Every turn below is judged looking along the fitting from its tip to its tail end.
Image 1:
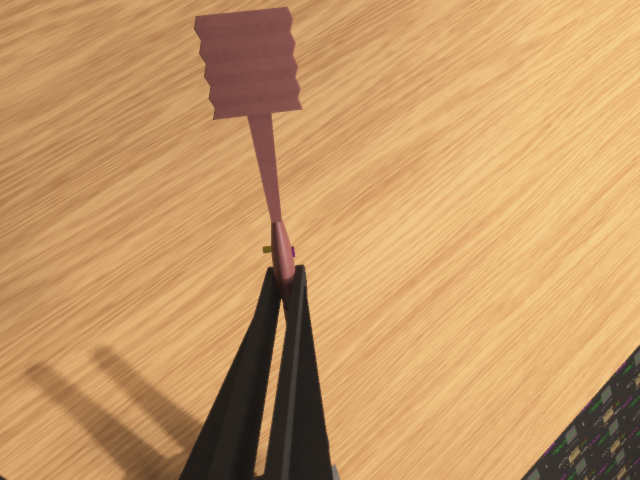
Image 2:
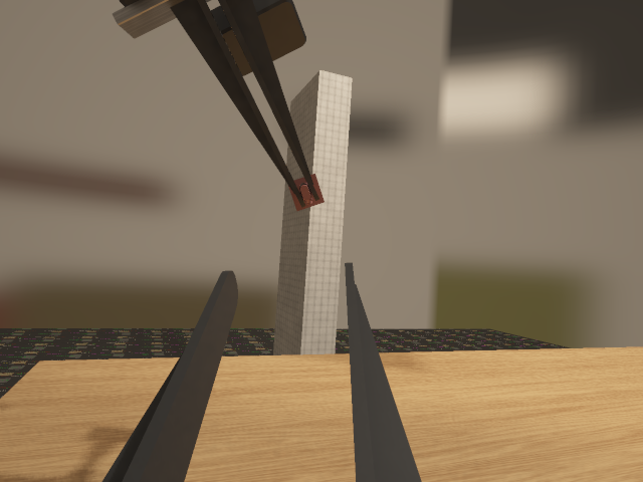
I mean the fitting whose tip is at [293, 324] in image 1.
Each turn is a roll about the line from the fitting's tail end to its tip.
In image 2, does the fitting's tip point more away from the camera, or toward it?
toward

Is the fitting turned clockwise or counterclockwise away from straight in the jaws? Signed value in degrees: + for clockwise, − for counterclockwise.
8

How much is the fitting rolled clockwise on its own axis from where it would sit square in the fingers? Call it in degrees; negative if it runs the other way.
8
